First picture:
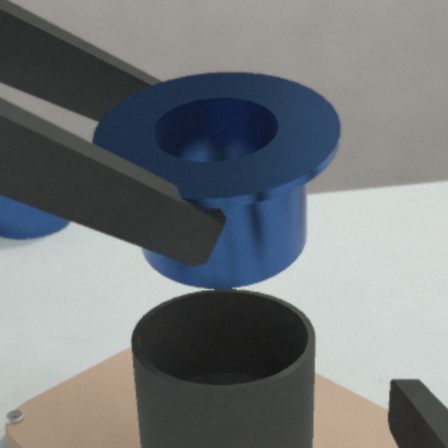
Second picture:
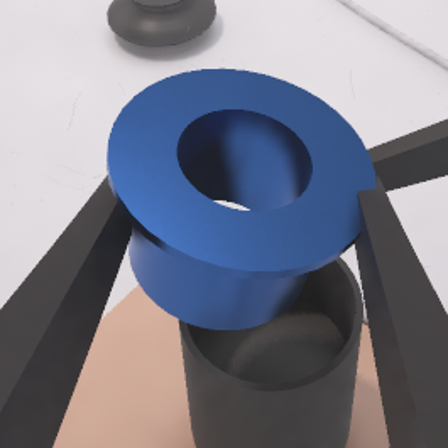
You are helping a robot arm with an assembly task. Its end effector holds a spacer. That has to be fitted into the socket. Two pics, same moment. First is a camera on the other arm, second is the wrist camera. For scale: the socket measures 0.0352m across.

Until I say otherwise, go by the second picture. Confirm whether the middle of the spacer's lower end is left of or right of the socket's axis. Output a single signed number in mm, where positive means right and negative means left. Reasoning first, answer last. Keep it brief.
Leading end at [220, 248], socket at [270, 303]
Gap along the axis ≈ 18.5 mm
Pushed straight in, it lands at [223, 306]
Its miss has a component of 47.6 px left
Scale that way ≈ 4.86 px/mm
Offset = 47.6 / 4.86 = 9.8 mm
Final answer: -9.8

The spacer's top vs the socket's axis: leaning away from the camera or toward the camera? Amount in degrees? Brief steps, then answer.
Leading end at [220, 248]
20 mm back along its center line: [239, 178]
If it were straight, that would be at [215, 176]
The difference has a component of 1.3 px toward the camera
At about 4.17 px/mm, that's 1.3 / 4.17 = 0.3 mm
Its top leans asin(0.3 / 20) = 1° that way, so its leading end points away from the camera
Final answer: toward, 1°

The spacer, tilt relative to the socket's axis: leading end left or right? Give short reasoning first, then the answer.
Leading end at [220, 248]
20 mm back along its center line: [239, 178]
If it were straight, that would be at [215, 176]
The difference has a component of 23.9 px right
At about 5.68 px/mm, that's 23.9 / 5.68 = 4.2 mm
Its top leans asin(4.2 / 20) = 12° that way, so its leading end points left
Final answer: left
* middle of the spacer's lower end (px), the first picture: [223, 233]
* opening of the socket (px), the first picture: [222, 334]
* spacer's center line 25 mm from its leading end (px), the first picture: [215, 130]
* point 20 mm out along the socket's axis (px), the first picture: [219, 248]
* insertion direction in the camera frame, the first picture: [0.04, 0.90, 0.43]
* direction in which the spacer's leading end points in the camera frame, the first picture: [0.08, 0.79, 0.61]
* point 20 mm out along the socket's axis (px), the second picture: [270, 240]
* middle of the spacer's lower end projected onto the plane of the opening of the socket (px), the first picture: [225, 309]

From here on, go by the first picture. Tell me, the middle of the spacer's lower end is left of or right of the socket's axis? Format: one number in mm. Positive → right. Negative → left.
0.7

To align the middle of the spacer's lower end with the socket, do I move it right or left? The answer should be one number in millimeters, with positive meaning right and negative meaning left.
-0.7
